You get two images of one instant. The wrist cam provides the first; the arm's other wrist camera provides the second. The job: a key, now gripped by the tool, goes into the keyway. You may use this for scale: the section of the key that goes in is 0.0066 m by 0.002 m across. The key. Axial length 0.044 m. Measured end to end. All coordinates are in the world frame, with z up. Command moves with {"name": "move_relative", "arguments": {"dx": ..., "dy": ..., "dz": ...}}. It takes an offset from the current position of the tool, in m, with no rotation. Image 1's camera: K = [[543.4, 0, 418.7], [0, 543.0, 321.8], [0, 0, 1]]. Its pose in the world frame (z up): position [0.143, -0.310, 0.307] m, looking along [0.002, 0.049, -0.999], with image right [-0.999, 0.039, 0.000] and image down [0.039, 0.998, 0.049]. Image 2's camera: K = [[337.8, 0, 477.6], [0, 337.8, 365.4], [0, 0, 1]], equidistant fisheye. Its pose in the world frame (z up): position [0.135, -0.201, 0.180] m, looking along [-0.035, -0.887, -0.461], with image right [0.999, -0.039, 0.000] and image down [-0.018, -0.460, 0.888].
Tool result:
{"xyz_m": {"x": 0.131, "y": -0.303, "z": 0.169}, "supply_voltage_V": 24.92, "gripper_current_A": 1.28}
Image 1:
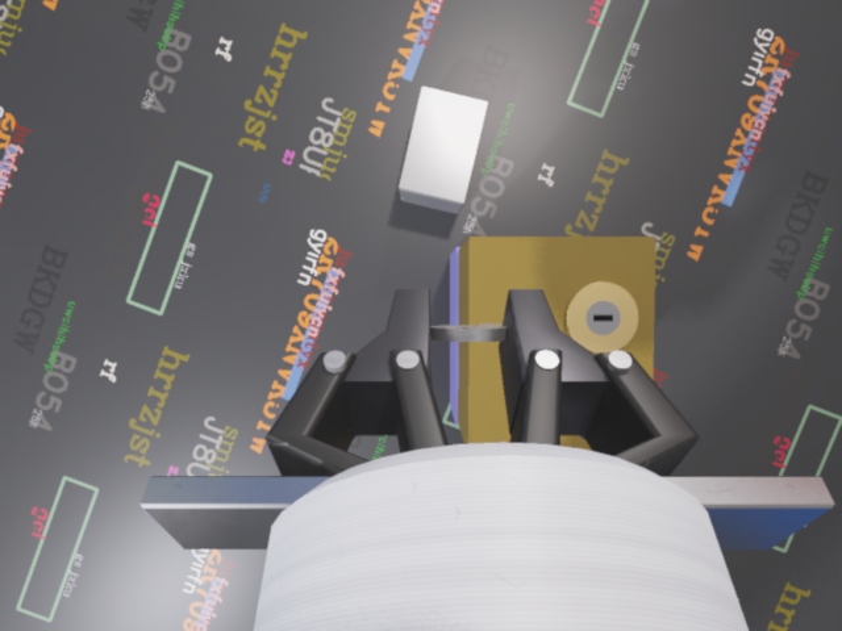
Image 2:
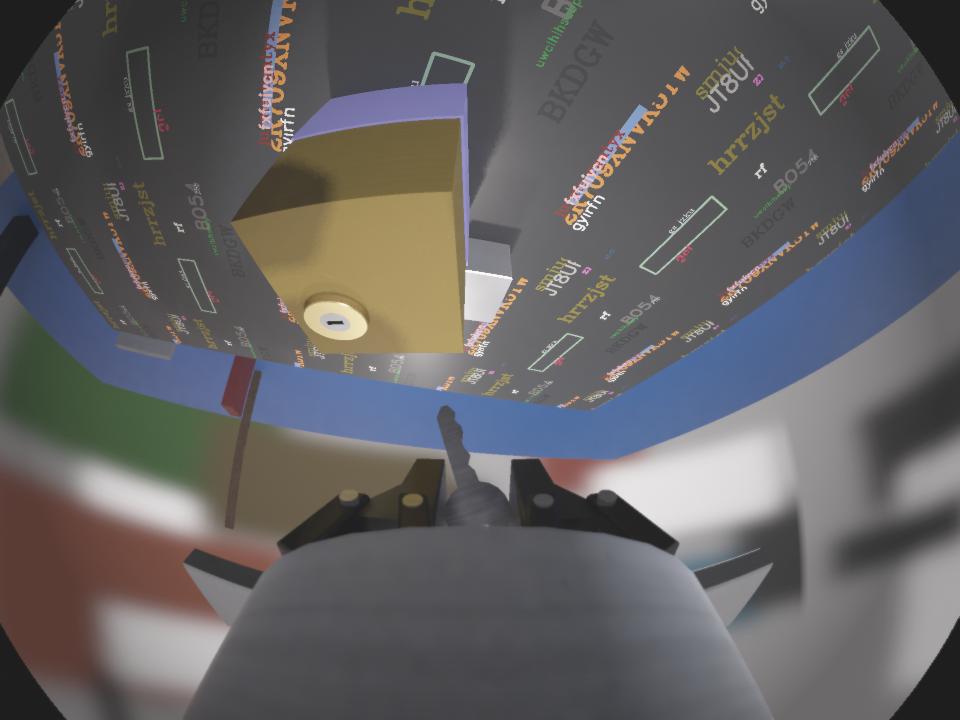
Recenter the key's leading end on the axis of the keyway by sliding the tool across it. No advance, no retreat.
{"name": "move_relative", "arguments": {"dx": -0.045, "dy": 0.000, "dz": 0.000}}
